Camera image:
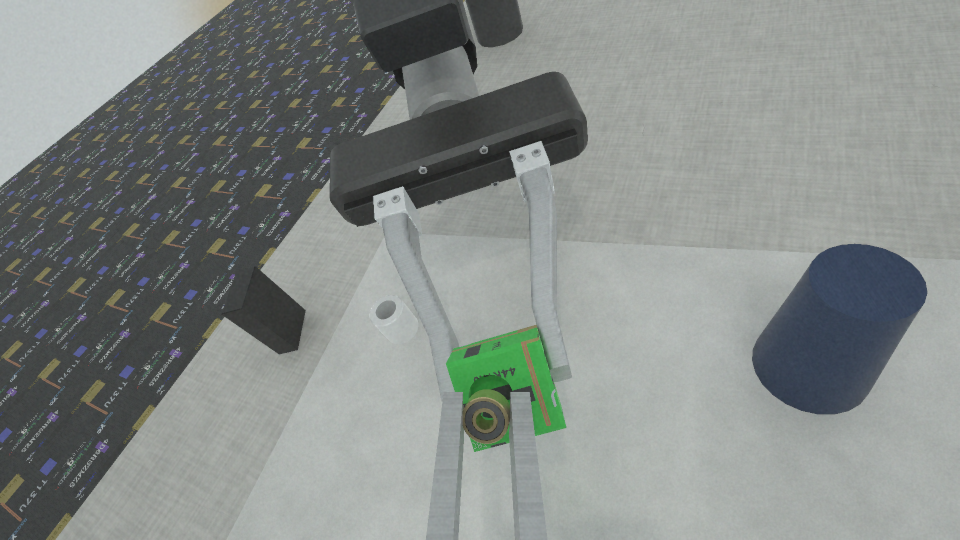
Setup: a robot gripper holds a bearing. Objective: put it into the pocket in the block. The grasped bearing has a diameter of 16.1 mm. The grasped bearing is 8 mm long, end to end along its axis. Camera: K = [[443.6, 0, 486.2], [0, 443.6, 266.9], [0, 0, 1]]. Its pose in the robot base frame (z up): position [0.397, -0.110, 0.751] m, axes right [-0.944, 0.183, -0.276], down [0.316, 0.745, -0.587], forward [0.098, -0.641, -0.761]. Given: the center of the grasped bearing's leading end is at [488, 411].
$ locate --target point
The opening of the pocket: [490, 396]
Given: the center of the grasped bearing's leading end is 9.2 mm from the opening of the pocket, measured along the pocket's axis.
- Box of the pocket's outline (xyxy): [468, 374, 513, 417]
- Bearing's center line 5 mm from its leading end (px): [486, 417]
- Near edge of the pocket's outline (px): [494, 375]
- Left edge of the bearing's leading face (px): [466, 406]
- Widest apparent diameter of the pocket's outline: 45 px
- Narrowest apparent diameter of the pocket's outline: 43 px
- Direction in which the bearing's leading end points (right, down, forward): [0.17, -0.08, 0.98]
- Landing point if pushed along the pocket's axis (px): [490, 401]
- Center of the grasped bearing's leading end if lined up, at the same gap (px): [489, 406]

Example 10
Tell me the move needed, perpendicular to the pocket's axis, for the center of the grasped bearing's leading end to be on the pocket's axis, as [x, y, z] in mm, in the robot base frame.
[-0.9, -1.1, 1.1]

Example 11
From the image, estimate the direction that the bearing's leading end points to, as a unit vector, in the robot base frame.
[-0.09, -0.66, -0.74]

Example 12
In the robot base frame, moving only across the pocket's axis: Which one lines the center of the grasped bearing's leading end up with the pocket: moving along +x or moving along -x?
-x

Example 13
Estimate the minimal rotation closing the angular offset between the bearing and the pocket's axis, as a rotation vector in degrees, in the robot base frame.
[-2, -4, 3]
